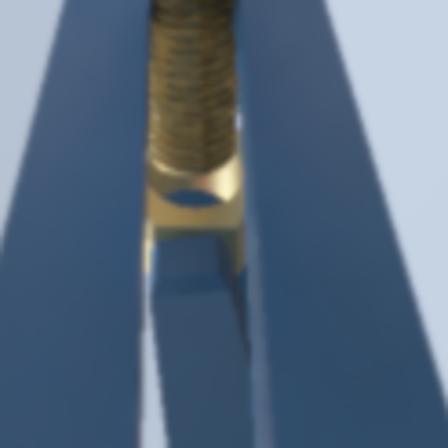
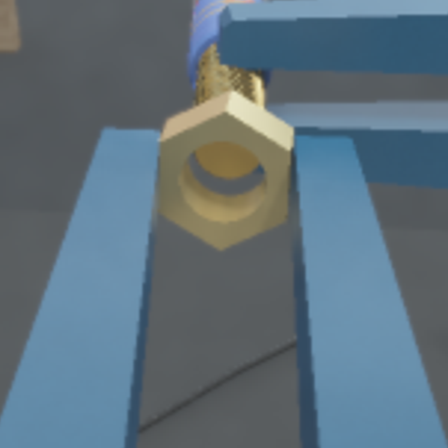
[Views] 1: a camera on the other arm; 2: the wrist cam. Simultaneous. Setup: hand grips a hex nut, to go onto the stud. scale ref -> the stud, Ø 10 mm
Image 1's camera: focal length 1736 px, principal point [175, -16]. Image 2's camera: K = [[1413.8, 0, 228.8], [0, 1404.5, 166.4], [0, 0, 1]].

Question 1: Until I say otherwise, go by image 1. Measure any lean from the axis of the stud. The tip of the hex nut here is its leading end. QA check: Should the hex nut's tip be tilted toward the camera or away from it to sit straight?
The tip should be tilted 5° away from the camera.
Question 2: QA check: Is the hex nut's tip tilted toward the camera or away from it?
The tip is tilted 5° toward the camera.
